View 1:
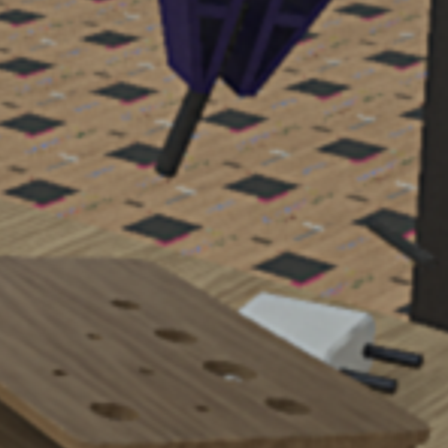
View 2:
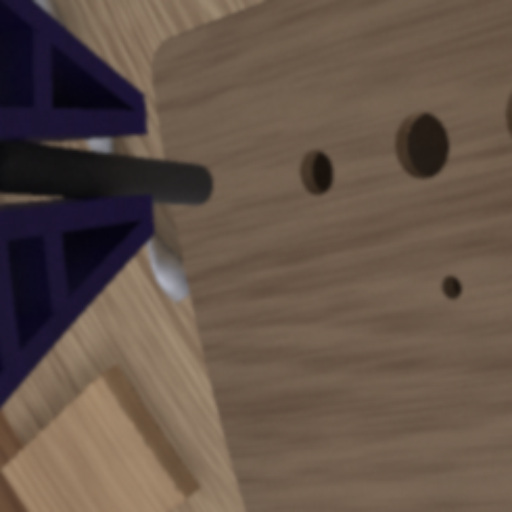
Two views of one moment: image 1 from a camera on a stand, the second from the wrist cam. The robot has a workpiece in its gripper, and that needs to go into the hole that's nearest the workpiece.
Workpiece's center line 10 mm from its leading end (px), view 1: (182, 131)
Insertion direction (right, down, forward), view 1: [-0.18, 0.93, 0.32]
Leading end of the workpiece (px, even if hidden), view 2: (198, 184)
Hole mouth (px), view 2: (316, 172)
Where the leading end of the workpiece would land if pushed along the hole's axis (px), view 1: (136, 313)
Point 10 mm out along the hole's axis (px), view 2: (272, 176)
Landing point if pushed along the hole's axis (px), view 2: (346, 171)
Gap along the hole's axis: 0.0306 m

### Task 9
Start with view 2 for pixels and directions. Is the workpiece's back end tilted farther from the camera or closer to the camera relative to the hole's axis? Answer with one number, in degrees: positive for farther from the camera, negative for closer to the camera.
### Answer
-15

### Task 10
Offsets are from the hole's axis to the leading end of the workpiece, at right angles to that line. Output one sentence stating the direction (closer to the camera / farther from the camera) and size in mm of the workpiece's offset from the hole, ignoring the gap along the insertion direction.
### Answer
The workpiece is 5.7 mm closer to the camera.
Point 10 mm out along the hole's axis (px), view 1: (134, 260)
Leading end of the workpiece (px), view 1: (163, 173)

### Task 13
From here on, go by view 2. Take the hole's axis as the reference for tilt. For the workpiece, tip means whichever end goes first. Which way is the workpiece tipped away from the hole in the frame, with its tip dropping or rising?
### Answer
dropping

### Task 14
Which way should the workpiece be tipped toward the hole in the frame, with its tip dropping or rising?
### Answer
rising
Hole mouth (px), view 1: (125, 304)
